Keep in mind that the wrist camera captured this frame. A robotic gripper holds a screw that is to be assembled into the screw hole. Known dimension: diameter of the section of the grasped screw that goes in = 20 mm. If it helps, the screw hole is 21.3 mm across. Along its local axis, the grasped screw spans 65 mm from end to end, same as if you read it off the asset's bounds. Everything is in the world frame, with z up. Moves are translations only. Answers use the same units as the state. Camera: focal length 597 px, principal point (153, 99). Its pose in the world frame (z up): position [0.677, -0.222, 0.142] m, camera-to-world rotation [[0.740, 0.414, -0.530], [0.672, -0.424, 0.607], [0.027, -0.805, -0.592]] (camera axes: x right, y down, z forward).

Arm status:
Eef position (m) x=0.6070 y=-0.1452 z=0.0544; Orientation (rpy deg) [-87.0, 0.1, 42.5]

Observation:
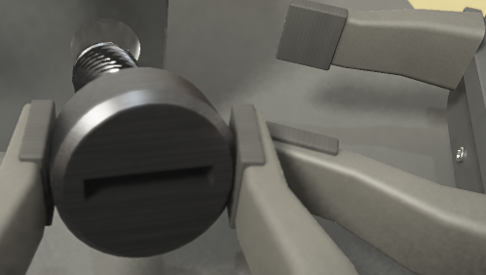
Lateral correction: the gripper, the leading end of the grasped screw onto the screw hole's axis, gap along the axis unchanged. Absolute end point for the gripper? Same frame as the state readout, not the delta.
x=0.6070 y=-0.1452 z=0.0561
